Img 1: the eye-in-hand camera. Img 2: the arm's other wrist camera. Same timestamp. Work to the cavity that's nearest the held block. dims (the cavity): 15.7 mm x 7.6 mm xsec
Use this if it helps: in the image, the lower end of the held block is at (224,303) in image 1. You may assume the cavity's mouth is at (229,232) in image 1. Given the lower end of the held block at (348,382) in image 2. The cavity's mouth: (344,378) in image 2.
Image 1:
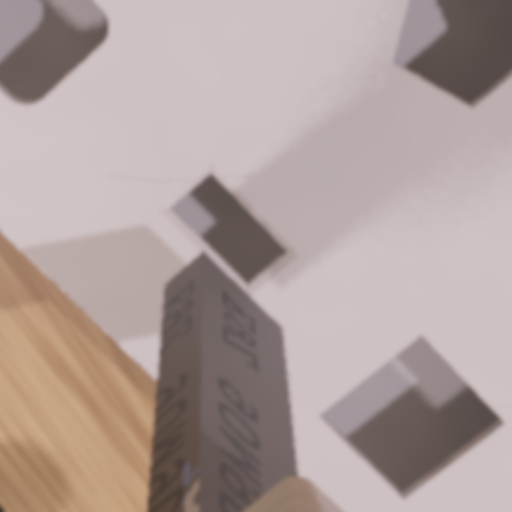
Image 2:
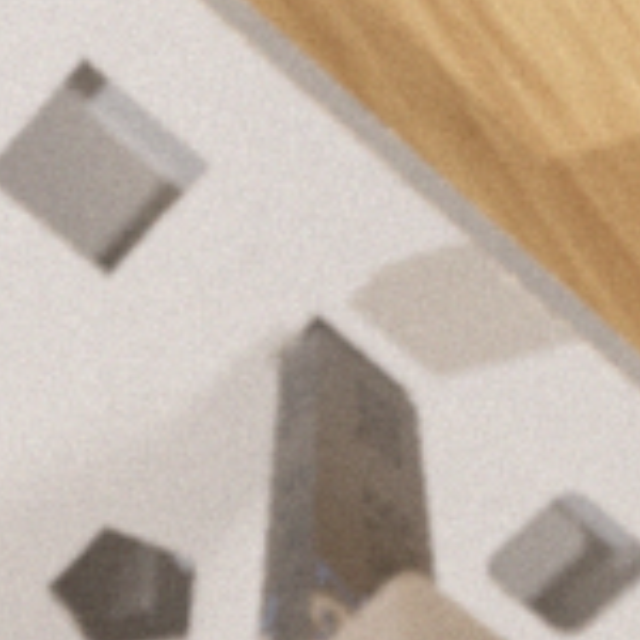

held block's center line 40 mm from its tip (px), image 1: (226,464)
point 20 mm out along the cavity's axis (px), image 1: (231,293)
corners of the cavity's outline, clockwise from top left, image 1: (169,210), (211,174), (288,254), (247,289)
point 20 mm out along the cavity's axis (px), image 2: (345,453)
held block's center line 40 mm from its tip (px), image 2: (351,566)
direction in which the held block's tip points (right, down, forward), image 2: [0.00, -0.37, 0.93]
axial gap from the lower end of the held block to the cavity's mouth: 12 mm
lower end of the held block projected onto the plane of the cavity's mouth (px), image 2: (347,340)
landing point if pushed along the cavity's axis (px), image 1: (223,266)
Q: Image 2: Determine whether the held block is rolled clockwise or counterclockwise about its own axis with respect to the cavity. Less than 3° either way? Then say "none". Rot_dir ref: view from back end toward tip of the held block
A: none
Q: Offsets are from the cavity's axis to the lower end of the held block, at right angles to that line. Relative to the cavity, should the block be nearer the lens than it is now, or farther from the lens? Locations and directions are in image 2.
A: Farther
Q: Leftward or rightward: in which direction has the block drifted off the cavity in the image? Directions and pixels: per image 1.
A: Leftward
